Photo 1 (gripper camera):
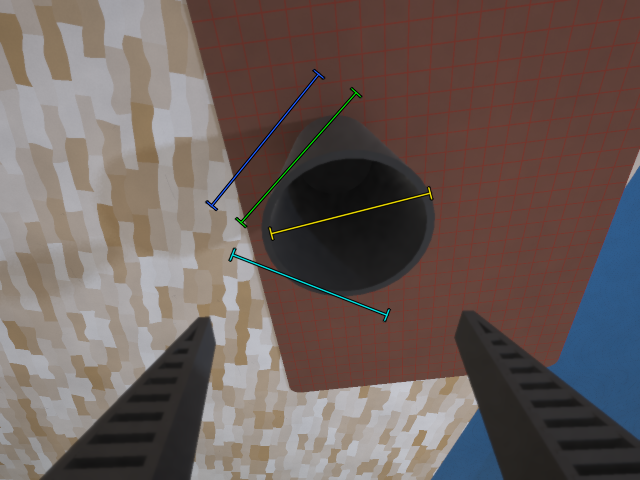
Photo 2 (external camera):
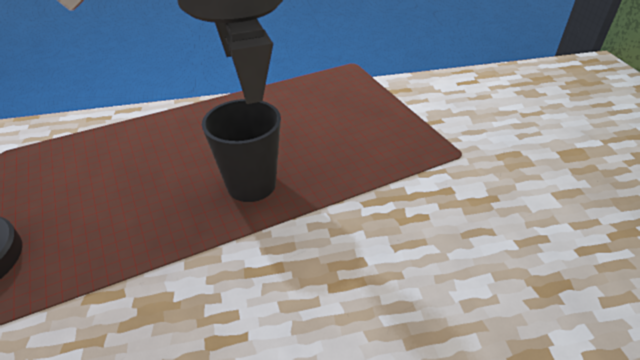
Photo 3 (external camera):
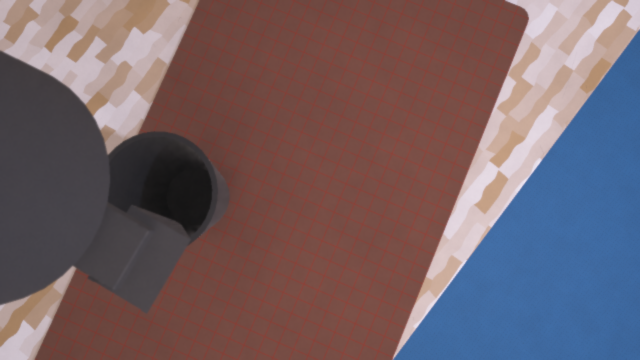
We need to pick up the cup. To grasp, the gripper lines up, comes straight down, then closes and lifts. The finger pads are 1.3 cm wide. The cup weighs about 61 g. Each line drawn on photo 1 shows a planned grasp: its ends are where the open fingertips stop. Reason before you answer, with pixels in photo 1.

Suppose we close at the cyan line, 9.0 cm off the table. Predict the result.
Open fingertips: (232, 254) and (386, 315)
Way in: clear.
Between the pads: nothing. They close 0.3 cm short of it.
Answer: The fingers miss it, and close on air.
